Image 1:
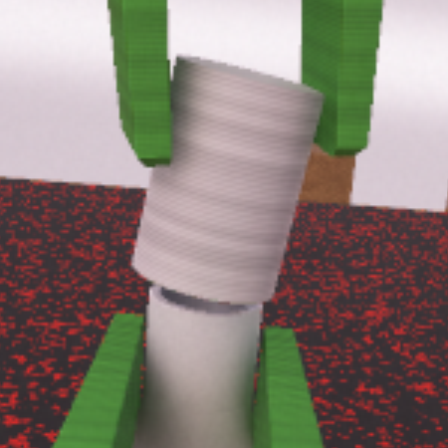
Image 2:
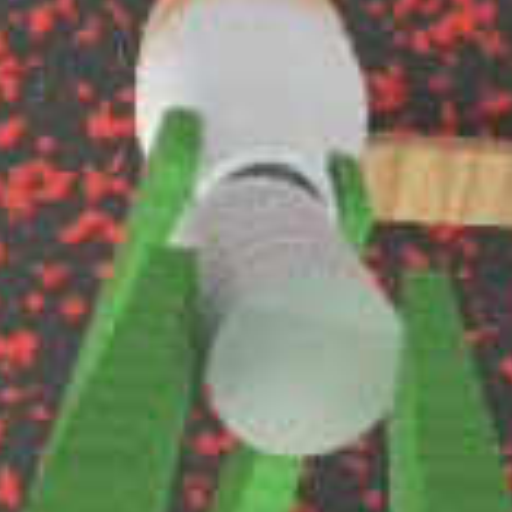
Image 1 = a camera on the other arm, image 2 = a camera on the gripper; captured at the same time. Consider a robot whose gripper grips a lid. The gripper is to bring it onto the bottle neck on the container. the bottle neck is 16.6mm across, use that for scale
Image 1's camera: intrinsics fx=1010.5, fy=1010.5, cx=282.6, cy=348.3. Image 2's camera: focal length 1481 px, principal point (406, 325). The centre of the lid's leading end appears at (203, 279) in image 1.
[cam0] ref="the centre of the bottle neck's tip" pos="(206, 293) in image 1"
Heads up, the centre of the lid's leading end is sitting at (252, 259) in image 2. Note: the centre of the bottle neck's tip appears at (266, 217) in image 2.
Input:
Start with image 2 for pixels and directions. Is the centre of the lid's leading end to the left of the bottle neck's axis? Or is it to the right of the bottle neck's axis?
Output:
Left
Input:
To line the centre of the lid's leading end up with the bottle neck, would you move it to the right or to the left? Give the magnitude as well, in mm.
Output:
Right, 2.2 mm
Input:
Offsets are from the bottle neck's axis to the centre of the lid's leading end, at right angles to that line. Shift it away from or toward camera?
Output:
Toward
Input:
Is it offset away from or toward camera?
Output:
Away
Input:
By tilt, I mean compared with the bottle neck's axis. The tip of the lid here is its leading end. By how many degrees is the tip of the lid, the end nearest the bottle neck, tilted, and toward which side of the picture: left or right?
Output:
9° to the left
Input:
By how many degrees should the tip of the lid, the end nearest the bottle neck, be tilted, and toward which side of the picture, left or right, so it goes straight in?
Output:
9° to the right
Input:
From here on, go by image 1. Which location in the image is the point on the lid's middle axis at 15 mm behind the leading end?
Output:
(227, 176)
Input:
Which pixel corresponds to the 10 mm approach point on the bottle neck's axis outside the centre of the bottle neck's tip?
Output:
(212, 227)
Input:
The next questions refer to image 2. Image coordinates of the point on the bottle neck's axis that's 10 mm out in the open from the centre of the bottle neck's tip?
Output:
(270, 250)
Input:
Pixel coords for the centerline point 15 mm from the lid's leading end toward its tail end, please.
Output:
(279, 310)
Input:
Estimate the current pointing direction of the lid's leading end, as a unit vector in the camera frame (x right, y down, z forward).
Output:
[-0.29, -0.40, 0.87]
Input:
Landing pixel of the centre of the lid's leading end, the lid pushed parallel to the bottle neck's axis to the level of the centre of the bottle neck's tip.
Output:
(251, 247)
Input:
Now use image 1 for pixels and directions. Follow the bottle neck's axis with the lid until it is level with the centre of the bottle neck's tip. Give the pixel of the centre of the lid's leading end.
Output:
(201, 302)
